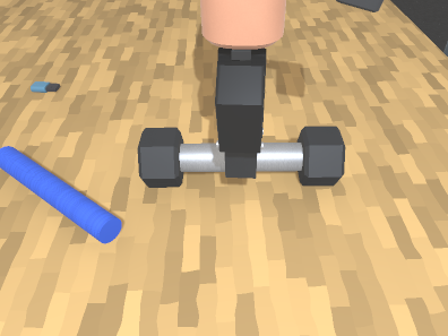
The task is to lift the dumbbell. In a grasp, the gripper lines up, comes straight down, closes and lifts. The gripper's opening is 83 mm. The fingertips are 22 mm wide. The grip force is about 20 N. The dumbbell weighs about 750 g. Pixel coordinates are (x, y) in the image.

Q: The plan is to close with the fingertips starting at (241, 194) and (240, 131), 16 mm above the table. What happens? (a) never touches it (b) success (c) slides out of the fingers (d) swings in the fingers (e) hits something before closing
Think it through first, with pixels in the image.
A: Way in: clear.
The fingers overlap it by 18 mm from their tips.
Width at the pads: 23 mm
Once gripped, the pads press on it head-on.
Weight: about 750 g
Center of mass: (240, 157), 1 mm horizontally from the middle of where it's gripped
The pads can hold that.
Answer: b
